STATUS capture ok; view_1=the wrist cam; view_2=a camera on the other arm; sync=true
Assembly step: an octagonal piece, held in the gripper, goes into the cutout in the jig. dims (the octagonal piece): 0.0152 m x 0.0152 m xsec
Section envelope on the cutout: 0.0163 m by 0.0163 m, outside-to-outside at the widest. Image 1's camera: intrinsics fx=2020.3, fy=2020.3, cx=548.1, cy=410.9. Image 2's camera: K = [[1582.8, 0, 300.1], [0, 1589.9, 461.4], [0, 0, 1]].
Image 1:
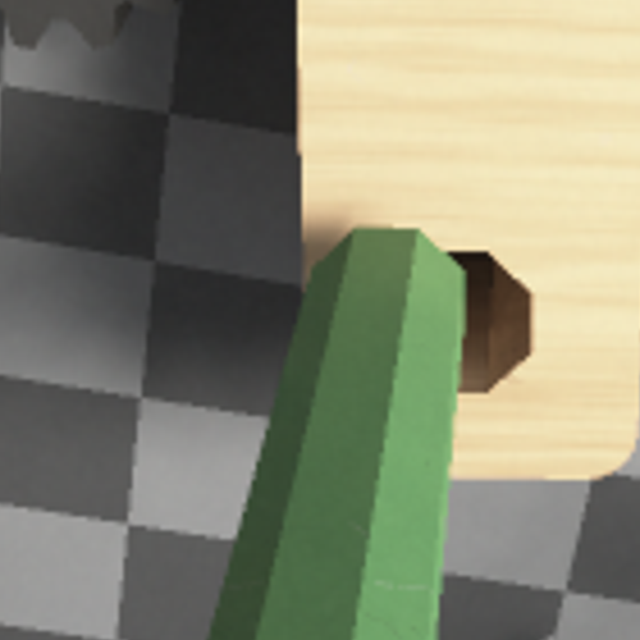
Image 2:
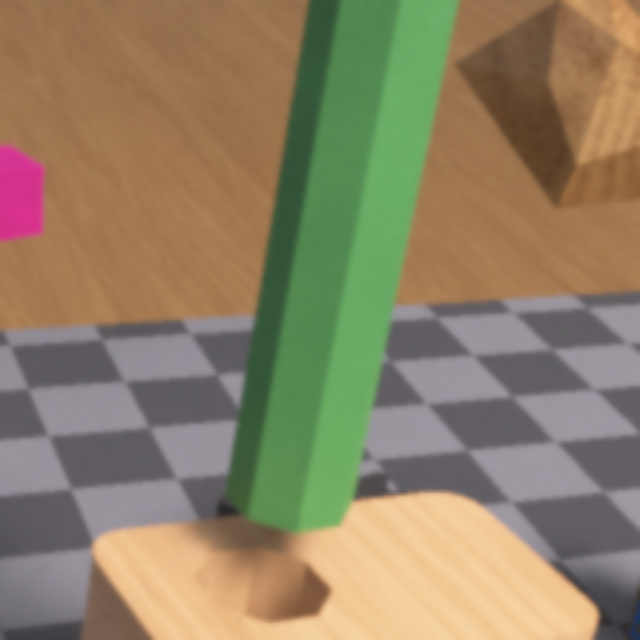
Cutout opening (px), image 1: [455, 323]
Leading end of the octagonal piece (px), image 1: [388, 298]
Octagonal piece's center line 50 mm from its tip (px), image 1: [345, 536]
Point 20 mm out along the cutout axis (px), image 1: [447, 402]
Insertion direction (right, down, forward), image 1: [0.00, -0.43, 0.90]
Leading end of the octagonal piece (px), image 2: [288, 500]
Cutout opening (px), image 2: [263, 583]
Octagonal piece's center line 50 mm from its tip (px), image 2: [362, 113]
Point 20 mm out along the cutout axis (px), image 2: [290, 440]
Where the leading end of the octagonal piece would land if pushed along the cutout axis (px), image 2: [278, 551]
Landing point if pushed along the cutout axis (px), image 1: [393, 271]
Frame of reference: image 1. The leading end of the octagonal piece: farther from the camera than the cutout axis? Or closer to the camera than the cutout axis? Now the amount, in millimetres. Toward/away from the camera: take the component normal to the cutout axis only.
Closer, 5 mm
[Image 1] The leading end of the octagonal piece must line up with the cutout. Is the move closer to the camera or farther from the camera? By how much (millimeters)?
Farther, 5 mm
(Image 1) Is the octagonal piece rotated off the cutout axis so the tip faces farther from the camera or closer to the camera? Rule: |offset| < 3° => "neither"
neither
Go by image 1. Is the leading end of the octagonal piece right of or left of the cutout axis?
Left
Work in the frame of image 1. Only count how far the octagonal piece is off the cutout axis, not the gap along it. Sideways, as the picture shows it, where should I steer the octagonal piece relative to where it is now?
Further right
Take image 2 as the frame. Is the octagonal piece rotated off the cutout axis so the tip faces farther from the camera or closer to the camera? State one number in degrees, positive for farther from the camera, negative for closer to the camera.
0.0
